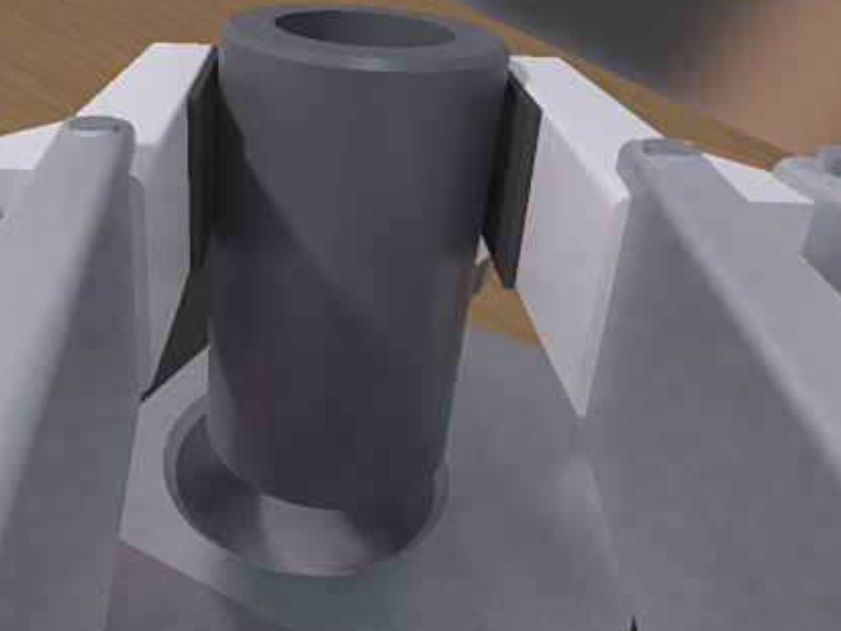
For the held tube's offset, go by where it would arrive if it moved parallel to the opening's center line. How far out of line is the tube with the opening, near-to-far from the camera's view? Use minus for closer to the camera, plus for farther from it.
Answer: -1 mm
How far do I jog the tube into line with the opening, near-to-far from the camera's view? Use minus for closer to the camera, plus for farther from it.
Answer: +1 mm
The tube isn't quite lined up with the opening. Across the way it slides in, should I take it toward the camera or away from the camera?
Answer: away
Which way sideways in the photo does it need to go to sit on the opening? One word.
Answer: left
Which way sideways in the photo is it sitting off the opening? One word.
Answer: right
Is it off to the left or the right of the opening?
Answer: right
